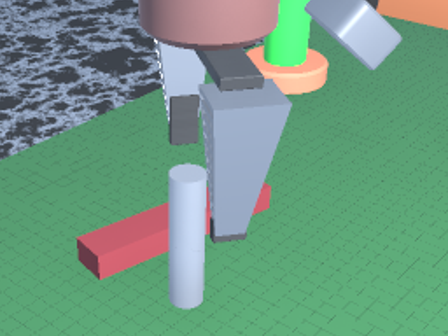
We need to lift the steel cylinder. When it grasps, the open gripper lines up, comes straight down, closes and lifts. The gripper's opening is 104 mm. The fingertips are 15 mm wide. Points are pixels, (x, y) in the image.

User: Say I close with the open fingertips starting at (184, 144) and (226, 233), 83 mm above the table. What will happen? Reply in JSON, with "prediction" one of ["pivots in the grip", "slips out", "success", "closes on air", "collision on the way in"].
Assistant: {"prediction": "success"}
